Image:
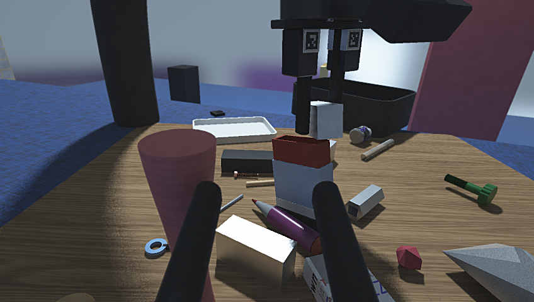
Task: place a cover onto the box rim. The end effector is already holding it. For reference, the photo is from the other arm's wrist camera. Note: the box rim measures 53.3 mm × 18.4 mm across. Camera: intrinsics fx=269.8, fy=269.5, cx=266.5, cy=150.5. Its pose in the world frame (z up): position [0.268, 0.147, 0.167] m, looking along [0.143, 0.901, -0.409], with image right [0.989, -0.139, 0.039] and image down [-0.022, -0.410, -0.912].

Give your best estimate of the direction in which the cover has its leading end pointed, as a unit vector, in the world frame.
[0.07, -0.19, -0.98]
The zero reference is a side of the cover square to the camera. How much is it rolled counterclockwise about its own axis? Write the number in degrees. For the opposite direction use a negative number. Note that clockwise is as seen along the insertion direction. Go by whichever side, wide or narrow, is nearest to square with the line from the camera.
20
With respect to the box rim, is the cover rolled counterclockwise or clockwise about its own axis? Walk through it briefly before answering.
Across its leading end, its midline runs from (307, 134) to (329, 132)
Matched to the box rim, that would run from (311, 135) to (325, 131)
So it's rolled about 35° clockwise
=> clockwise
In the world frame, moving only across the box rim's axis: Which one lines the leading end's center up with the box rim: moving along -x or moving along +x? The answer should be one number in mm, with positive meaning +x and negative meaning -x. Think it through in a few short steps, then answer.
Move right ≈ -18.0 mm, along [0.95, -0.25, 0.16]
Move to the far side ≈ -11.1 mm, along [0.27, 0.95, -0.12]
x: -18.0 × 0.95 + -11.1 × 0.27 = -20.1 mm
=> -20.1
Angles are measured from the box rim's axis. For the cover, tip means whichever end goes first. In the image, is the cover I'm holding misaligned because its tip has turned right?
No
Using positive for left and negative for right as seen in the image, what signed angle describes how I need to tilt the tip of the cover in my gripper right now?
-2°
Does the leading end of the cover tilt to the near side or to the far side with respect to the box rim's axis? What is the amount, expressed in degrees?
3° to the near side
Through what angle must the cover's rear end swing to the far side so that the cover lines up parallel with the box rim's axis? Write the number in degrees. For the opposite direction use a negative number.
-3
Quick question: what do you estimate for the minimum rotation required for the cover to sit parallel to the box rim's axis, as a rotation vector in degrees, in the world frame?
[2, -3, 1]
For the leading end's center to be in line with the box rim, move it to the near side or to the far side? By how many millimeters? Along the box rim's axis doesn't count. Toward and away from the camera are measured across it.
Hard to tell from this view: somewhere between 13.0 mm to the near side and 3.0 mm to the far side. I'd look again from closer, or from another side.
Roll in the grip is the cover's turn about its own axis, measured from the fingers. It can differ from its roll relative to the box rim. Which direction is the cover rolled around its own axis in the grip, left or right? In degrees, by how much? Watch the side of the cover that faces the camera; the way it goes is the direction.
24° left
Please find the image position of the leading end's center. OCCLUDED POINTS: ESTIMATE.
(318, 133)
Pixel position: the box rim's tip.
(299, 139)
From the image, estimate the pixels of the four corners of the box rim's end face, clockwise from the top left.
(271, 138), (284, 134), (329, 139), (317, 144)
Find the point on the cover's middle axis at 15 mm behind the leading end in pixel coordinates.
(318, 117)
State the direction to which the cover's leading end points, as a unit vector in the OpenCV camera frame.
[0.06, 0.97, 0.24]
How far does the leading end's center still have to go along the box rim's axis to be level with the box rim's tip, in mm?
1.6 mm
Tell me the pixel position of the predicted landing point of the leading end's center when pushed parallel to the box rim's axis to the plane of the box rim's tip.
(318, 135)
